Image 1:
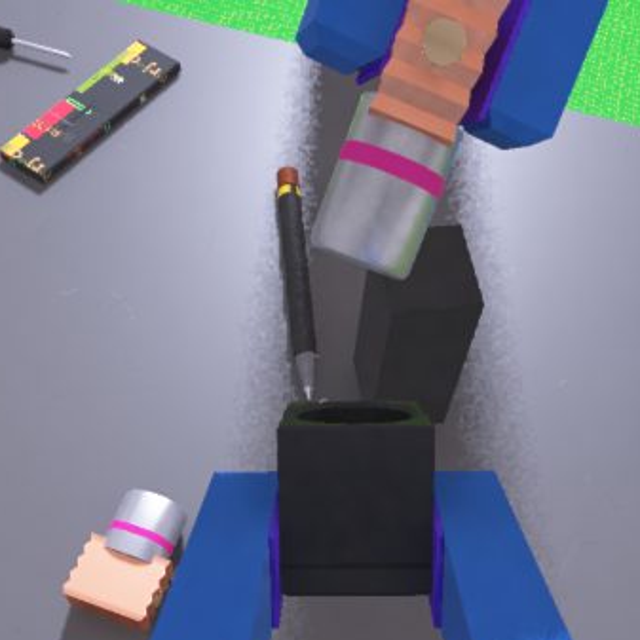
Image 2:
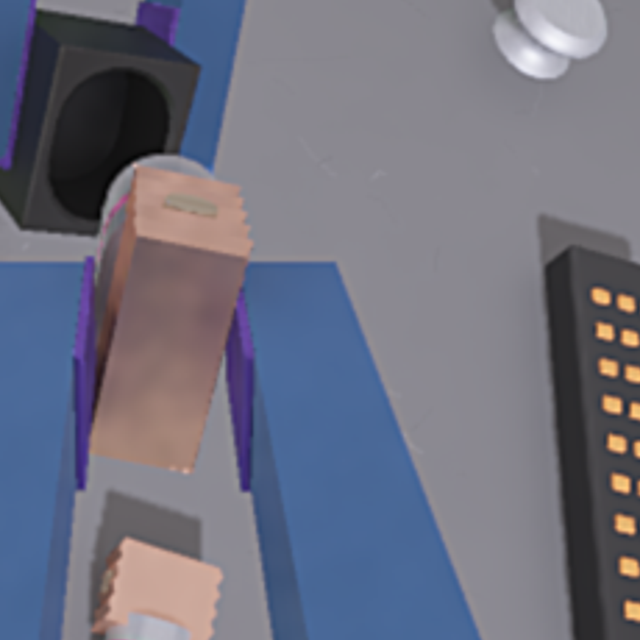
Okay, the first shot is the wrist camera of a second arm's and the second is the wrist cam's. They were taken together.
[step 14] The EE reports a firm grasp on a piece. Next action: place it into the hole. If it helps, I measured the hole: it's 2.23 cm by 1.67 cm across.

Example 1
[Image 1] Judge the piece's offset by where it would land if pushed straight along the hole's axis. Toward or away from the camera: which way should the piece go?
Toward the camera
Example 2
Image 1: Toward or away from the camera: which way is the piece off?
Away from the camera
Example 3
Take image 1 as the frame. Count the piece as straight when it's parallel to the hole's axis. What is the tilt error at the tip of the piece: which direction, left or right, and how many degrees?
Left, 22°
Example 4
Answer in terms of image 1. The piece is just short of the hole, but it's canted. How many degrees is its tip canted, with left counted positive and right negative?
+22°
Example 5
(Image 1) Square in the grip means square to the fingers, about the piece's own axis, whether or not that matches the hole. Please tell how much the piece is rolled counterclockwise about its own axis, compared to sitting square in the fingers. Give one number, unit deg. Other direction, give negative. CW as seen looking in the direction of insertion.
-12
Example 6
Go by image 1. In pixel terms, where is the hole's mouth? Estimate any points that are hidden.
(354, 412)
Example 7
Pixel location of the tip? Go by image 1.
(356, 261)
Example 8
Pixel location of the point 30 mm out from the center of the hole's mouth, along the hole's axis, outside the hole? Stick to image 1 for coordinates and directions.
(354, 200)
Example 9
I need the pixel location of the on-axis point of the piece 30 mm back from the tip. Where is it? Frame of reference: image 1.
(434, 57)
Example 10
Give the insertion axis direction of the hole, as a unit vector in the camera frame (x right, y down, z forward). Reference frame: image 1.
[0.01, 0.98, 0.21]
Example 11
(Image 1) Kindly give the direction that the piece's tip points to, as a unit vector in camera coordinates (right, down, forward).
[-0.36, 0.91, 0.19]
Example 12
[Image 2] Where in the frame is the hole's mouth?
(112, 149)
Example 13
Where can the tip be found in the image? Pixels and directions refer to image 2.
(160, 232)
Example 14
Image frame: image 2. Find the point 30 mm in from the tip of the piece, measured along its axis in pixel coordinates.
(163, 325)
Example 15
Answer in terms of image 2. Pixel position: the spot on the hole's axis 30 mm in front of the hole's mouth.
(196, 231)
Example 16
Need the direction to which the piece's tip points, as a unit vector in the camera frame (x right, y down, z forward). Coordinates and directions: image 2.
[0.03, -0.36, 0.93]
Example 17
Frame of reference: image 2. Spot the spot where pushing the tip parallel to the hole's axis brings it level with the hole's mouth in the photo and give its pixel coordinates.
(103, 173)
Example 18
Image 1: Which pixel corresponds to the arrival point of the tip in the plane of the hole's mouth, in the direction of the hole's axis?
(356, 408)
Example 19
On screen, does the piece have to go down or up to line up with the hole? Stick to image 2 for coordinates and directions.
Up
